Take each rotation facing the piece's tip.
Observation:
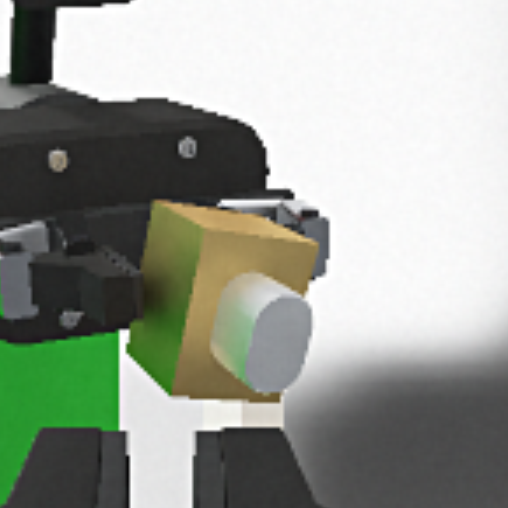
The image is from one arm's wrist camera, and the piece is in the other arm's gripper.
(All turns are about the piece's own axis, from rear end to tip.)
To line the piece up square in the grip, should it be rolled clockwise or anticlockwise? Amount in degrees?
13° anticlockwise

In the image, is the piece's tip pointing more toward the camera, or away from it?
Toward
